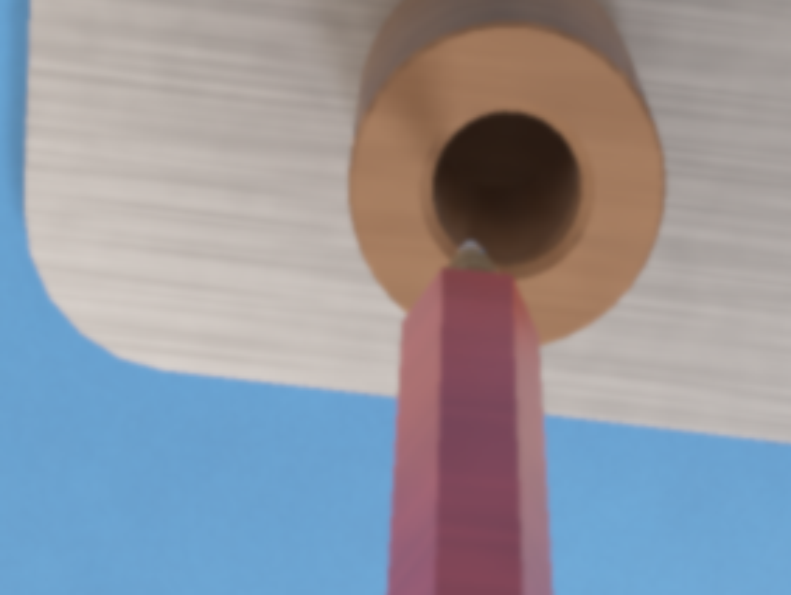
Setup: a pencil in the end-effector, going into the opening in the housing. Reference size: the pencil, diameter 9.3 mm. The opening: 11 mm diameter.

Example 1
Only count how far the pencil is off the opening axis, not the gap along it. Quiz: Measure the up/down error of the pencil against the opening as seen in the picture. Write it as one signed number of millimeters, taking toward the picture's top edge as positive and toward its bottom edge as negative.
-3 mm
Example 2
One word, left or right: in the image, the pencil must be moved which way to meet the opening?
right
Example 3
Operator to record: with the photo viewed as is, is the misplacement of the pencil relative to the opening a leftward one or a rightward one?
Leftward
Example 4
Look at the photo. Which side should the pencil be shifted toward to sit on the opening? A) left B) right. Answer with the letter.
B
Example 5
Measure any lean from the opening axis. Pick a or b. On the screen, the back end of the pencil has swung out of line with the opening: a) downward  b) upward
a
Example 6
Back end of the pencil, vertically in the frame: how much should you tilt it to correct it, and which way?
7°, up
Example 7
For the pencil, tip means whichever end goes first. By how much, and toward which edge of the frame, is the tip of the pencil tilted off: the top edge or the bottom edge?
7° toward the top edge
